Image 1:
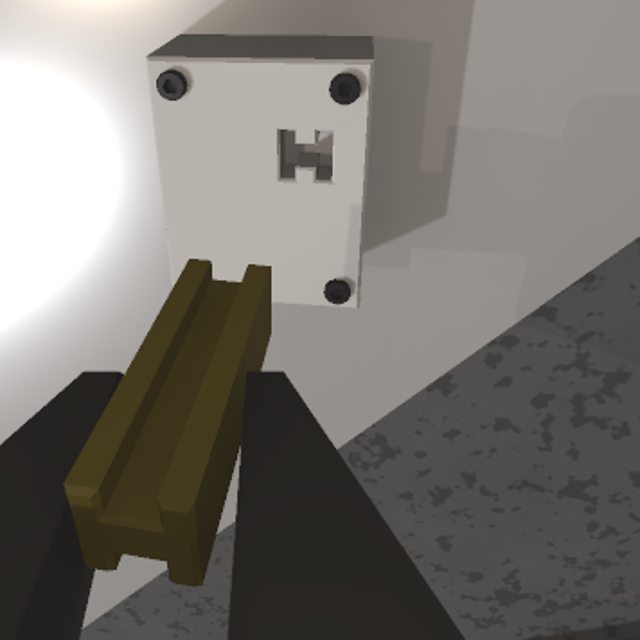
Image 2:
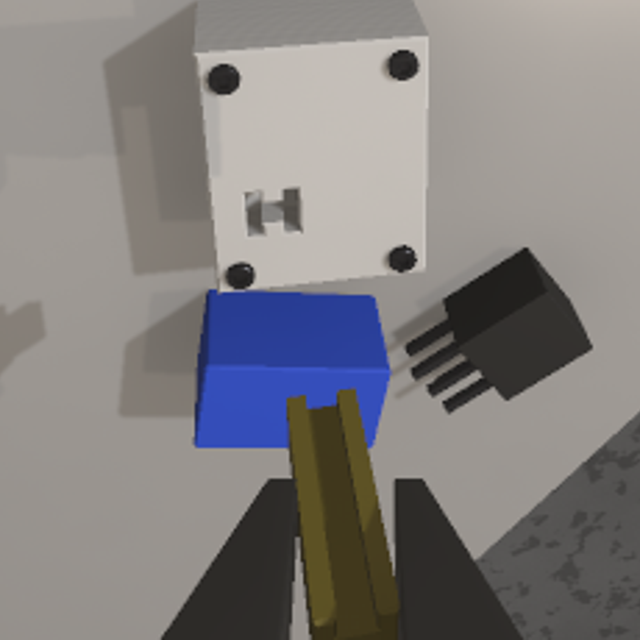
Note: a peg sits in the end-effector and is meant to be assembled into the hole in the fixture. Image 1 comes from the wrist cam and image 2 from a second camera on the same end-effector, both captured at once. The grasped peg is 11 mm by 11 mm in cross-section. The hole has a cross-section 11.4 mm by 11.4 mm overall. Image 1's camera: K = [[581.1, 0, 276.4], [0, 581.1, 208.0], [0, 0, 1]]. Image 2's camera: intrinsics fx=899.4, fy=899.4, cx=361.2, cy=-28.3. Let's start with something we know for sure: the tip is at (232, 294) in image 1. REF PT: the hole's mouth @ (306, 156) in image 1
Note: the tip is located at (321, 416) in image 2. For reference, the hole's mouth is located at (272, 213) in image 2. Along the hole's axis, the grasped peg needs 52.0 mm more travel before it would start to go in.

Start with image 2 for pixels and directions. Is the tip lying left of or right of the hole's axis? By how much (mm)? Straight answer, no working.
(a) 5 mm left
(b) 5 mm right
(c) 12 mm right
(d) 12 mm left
b

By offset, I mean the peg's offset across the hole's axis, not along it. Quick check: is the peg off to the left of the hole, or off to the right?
It's off to the right.

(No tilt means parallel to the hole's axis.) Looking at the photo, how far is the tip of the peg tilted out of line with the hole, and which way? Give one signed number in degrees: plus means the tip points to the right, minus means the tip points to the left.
-2°

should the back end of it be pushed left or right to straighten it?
left

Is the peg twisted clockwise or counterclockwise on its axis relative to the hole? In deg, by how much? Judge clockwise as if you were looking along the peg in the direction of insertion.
clockwise, 1°

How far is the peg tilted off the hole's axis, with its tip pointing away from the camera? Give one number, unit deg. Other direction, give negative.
1
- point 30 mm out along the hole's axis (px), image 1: (290, 222)
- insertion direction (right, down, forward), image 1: [0.13, -0.45, 0.88]
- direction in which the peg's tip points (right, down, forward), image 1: [0.17, -0.46, 0.87]
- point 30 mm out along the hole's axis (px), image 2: (280, 317)
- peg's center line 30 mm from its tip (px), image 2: (351, 604)
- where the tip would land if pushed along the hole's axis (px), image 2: (298, 212)
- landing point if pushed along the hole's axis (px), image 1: (280, 154)
